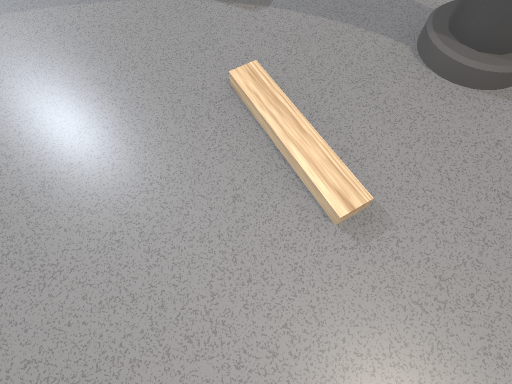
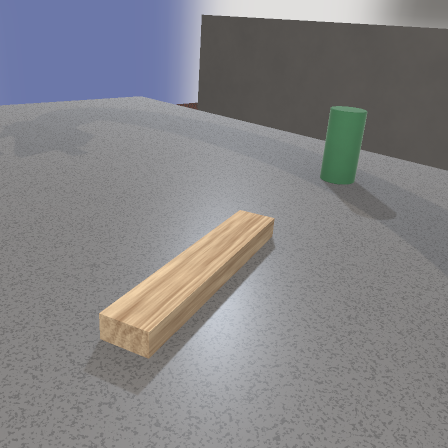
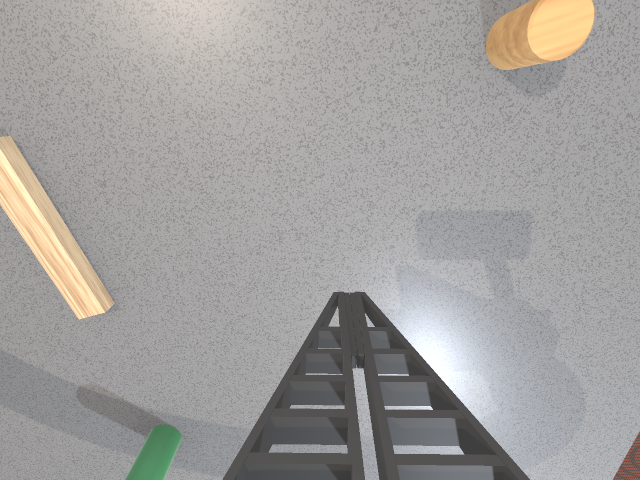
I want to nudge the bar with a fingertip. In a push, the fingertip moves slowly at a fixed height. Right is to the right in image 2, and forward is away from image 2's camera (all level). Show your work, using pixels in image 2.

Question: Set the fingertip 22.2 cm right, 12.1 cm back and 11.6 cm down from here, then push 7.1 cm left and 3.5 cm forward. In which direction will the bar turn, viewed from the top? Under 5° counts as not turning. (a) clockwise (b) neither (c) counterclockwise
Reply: Center of mass: (205, 265)
Path: (285, 256) to (166, 224)
Looking along the push, its line passes 3.1 cm right of the center of mass.
Pushing on the right turns it counterclockwise.
Answer: c
